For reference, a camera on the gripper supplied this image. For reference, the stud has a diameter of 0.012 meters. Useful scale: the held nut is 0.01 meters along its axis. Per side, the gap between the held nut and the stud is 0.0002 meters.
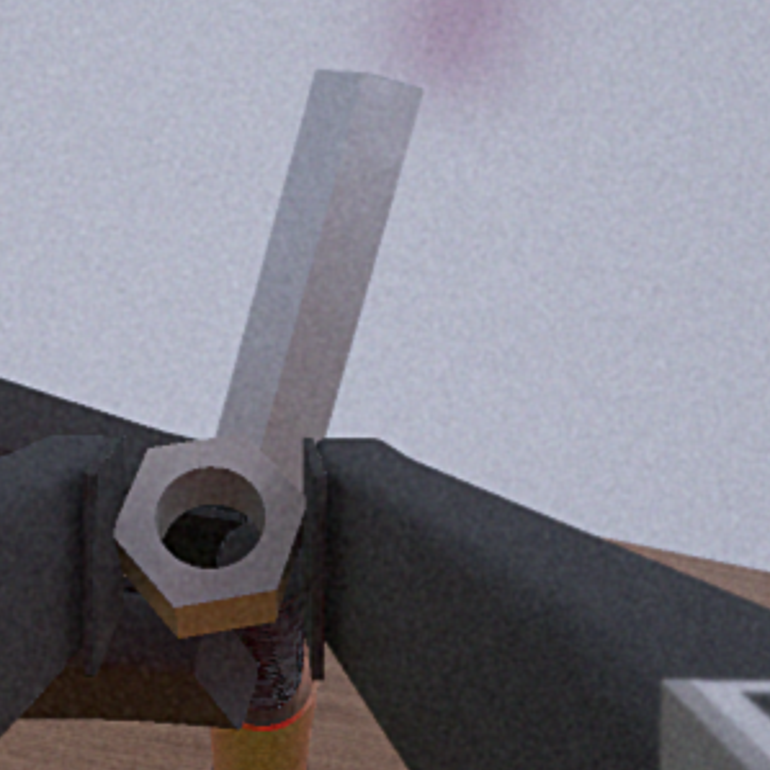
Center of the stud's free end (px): (264, 563)
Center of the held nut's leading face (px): (212, 552)
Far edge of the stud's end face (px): (262, 519)
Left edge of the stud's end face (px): (216, 564)
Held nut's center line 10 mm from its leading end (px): (210, 517)
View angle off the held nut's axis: 22°
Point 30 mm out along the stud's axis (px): (266, 451)
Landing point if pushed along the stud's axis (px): (213, 568)
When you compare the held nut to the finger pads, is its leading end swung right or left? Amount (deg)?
0°
